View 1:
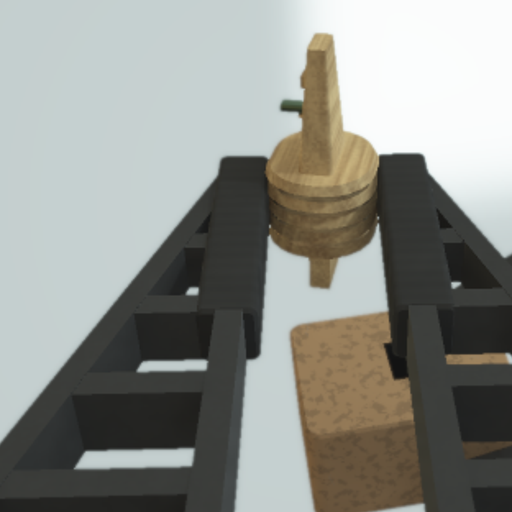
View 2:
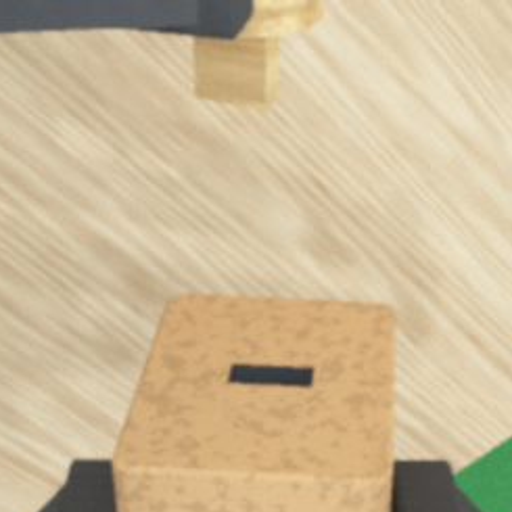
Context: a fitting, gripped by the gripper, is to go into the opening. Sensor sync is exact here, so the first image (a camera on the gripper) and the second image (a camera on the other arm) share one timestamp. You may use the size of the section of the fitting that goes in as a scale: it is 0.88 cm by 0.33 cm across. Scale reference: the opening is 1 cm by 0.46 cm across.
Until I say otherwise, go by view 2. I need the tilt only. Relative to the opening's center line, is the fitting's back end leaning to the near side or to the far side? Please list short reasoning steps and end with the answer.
If it were straight, the fitting would be seen about 71° from end-on
It's seen about 68° from end-on
Its back end leans 71 - 68 = 3° to the near side, so its tip points to the far side
Answer: near side
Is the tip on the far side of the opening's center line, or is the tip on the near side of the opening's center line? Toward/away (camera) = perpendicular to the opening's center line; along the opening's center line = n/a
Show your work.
View 2: tip at (236, 99), opening at (271, 375)
View 1: tip at (325, 272), opening at (400, 359)
Let g be the gap along the axis, d the offset away from view 2's camera, and s the offset to the right in view 2
s ≈ -3.6 mm
In view 2 it looks 30.8 mm out along the axis: 0.85 g + 0.52 d + 0.01 s = 30.8
In view 1 it looks -12.0 mm across the axis (right is positive): -0.95 d - 0.3 s = -12.0
Solving: g = 27.9 mm, d = 13.8 mm
Answer: far side
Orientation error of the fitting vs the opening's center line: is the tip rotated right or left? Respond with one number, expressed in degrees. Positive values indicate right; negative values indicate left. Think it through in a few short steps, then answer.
Tip at (236, 99)
10 mm back along its center line: (235, 7)
If it were straight, that would be at (234, 5)
The difference has a component of 1.3 px right
At about 9.36 px/mm, that's 1.3 / 9.36 = 0.1 mm
Its back end leans asin(0.1 / 10) = 1° that way, so its tip points left
Answer: -1
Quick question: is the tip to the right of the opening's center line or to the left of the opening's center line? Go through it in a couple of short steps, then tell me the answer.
Tip at (236, 99), opening at (271, 375)
Gap along the axis ≈ 27.7 mm
Pushed straight in, it lands at (240, 318)
Its miss has a component of 29.6 px left
Scale that way ≈ 8.17 px/mm
Offset = 29.6 / 8.17 = 3.6 mm
Answer: left
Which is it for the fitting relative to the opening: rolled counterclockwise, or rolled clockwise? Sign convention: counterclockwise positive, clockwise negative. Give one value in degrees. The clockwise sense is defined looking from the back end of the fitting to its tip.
-19
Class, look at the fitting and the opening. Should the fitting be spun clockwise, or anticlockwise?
anticlockwise
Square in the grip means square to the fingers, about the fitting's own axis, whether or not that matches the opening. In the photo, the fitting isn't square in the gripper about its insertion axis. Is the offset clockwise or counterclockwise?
Clockwise
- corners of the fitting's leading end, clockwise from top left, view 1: (320, 257), (338, 259), (329, 289), (310, 287)
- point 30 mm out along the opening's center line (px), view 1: (396, 232)
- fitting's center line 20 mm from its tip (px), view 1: (322, 169)
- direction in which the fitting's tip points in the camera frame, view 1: [0.01, 0.84, 0.55]
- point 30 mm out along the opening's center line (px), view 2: (270, 122)
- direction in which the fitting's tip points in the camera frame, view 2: [-0.03, 0.76, 0.65]
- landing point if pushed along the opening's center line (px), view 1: (335, 390)
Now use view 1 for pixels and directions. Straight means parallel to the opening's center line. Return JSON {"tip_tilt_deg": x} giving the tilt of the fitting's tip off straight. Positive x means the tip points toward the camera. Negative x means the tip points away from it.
{"tip_tilt_deg": 2}
